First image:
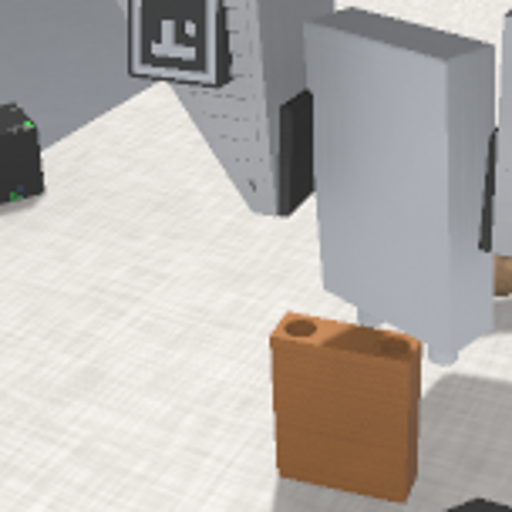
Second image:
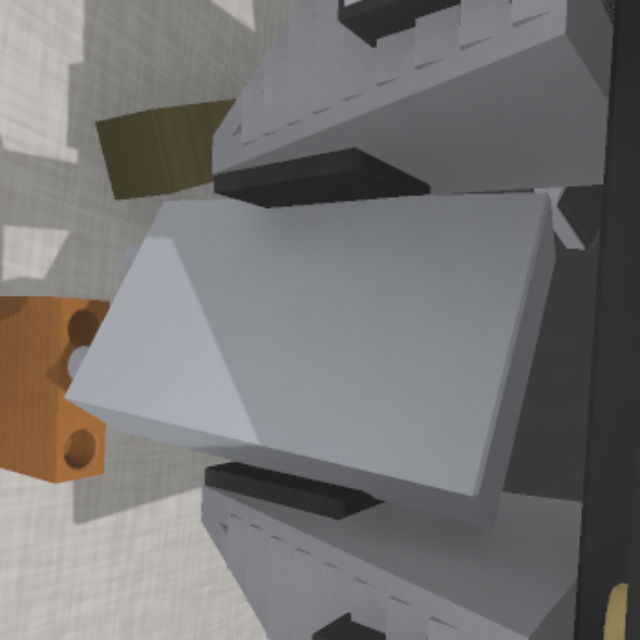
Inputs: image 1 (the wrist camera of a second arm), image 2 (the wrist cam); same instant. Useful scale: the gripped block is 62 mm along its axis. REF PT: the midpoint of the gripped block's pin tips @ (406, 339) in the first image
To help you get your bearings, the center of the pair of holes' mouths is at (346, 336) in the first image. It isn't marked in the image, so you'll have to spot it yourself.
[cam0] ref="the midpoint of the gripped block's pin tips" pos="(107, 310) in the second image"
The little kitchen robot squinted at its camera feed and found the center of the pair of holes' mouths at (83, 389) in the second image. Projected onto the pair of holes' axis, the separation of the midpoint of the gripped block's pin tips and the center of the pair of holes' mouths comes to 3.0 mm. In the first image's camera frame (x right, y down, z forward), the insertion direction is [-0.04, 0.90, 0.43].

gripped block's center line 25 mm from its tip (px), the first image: (401, 226)
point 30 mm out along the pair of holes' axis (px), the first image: (346, 201)
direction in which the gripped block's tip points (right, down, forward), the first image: [0.02, 0.90, 0.44]
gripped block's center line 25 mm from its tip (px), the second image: (235, 325)
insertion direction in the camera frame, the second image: [-0.83, -0.07, 0.56]
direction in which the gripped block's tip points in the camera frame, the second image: [-0.83, -0.13, 0.54]
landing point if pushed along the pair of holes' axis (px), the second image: (95, 310)
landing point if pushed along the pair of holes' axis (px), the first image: (406, 352)
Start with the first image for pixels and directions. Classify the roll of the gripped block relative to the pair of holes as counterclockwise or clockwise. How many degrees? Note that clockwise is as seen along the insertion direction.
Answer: 29° clockwise
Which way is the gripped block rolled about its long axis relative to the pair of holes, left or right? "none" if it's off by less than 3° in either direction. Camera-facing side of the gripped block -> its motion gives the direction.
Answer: left
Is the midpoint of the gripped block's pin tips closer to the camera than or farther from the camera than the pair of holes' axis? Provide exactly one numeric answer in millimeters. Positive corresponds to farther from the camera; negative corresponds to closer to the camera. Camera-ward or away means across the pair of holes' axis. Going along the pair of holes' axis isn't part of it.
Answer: -5.3
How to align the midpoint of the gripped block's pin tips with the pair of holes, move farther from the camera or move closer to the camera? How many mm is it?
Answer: 5.3 mm farther
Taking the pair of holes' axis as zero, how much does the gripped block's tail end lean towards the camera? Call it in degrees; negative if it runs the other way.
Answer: 0
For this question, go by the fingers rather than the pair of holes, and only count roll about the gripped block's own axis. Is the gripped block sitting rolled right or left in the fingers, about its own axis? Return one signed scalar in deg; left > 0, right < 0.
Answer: 29
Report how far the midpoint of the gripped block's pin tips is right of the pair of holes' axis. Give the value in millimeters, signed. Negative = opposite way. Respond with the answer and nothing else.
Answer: 11.8
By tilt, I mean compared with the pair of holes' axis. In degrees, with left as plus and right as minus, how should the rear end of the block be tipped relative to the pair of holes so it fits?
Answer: -4°
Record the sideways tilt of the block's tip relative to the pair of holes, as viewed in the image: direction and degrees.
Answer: Right, 4°
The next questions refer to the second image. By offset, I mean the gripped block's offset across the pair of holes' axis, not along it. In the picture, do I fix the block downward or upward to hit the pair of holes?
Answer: Fix it downward in the picture.
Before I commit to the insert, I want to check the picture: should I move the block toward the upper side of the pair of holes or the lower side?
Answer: Move it toward the lower side in the picture.
